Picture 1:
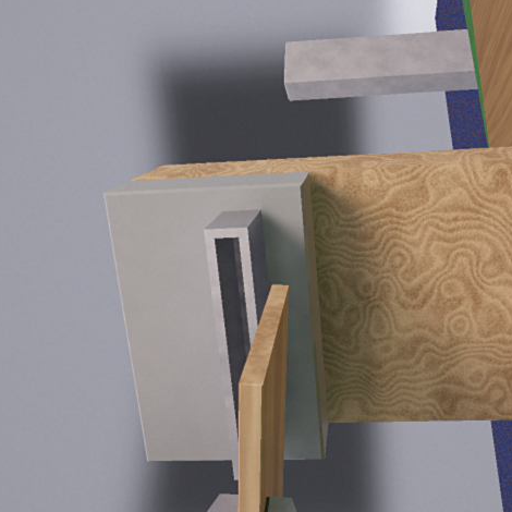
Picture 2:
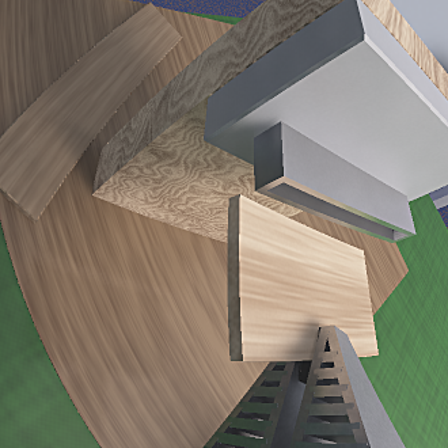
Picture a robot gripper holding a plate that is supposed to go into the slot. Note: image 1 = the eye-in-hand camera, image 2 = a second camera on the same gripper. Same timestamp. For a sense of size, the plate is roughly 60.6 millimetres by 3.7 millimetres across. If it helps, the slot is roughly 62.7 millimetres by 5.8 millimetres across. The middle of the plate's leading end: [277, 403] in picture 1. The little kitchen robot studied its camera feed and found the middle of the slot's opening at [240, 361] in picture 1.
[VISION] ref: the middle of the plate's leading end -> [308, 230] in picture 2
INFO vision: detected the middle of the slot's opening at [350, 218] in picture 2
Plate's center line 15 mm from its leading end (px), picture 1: [268, 449]
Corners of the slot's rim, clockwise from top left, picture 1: [214, 238], [238, 237], [264, 472], [241, 472]
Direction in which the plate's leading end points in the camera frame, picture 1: [0.02, -0.21, 0.98]
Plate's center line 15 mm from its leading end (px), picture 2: [313, 281]
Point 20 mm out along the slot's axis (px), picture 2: [361, 283]
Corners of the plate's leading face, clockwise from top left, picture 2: [228, 197], [240, 193], [363, 250], [354, 252]
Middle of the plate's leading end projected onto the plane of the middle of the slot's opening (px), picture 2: [307, 220]
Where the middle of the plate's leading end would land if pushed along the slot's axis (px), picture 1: [279, 395]
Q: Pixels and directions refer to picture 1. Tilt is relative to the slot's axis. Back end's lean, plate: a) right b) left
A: a
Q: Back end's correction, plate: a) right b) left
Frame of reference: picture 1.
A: b
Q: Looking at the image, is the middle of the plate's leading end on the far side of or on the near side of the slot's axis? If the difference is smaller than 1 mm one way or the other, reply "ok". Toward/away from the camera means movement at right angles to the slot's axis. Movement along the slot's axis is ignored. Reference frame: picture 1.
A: Far side
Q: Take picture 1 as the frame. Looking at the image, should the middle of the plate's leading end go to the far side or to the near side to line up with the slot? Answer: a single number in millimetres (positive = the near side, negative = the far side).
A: +5.3
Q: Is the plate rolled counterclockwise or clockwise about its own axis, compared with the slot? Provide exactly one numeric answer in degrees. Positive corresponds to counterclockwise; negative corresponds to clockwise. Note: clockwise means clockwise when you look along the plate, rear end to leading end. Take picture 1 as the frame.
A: -6
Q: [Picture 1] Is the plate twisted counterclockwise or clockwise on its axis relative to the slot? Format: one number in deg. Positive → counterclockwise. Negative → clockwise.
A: -6
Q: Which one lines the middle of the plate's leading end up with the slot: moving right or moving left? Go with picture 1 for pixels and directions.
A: Left
